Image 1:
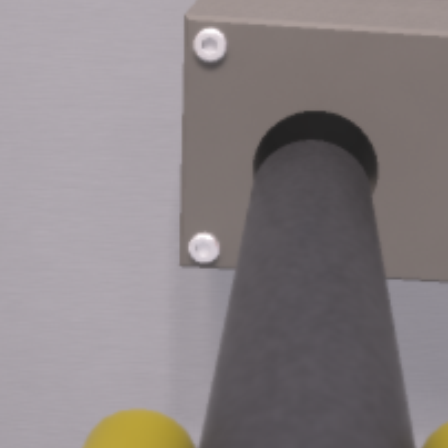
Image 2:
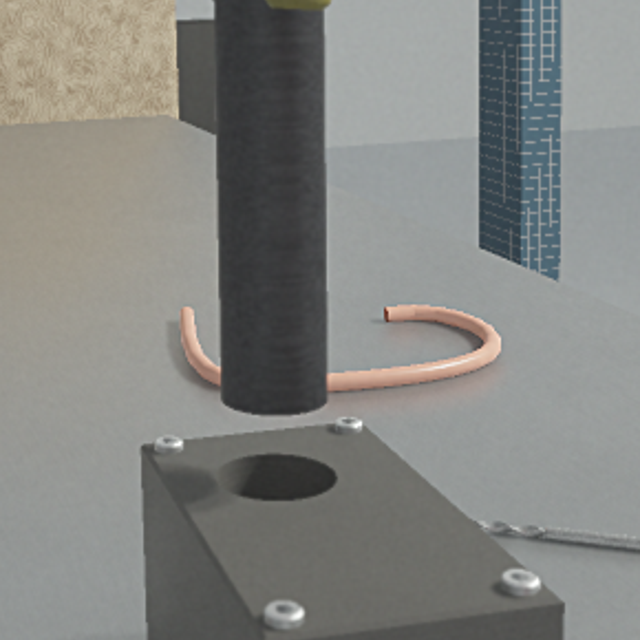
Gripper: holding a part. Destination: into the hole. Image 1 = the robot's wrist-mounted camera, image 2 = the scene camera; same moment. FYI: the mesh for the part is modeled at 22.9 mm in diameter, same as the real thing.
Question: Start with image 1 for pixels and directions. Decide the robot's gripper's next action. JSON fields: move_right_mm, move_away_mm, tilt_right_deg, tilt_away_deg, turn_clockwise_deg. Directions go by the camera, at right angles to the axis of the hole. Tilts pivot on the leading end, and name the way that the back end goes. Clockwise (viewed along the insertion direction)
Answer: {"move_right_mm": 0.8, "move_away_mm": 0.3, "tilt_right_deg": 0, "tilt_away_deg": 0, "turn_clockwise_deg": 0}
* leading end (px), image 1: (311, 197)
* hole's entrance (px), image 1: (315, 171)
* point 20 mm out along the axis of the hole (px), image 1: (315, 204)
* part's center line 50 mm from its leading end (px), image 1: (309, 313)
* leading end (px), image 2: (274, 398)
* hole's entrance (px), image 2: (275, 476)
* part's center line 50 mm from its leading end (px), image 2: (271, 168)
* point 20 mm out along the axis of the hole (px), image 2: (274, 387)
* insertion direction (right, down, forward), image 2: [0.03, 0.99, 0.13]
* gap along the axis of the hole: 17.2 mm
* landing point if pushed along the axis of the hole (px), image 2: (275, 474)
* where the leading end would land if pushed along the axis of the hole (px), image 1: (311, 170)
